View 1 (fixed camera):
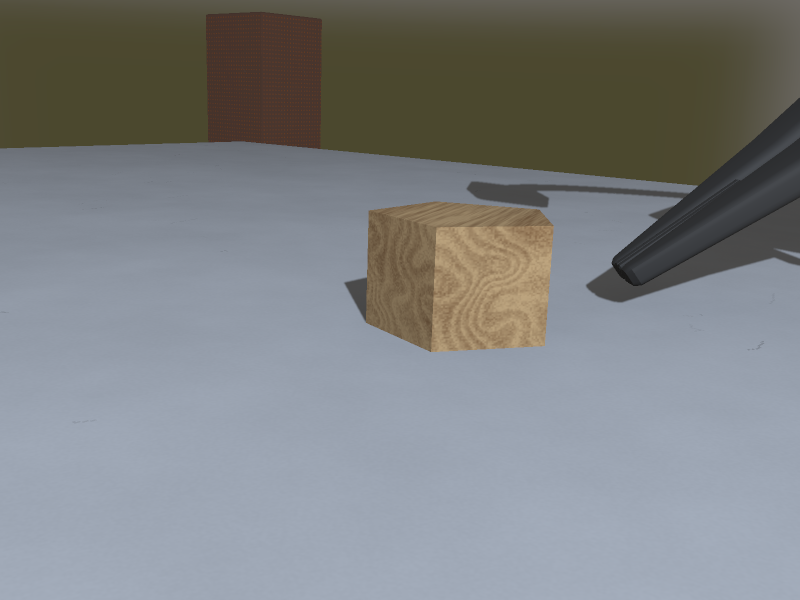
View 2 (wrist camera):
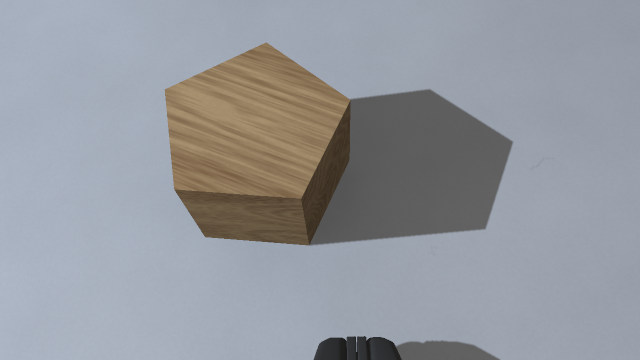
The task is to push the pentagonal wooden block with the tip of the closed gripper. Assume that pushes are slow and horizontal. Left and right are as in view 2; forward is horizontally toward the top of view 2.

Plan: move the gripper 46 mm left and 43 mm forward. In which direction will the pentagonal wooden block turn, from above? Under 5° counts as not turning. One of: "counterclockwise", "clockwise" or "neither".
clockwise
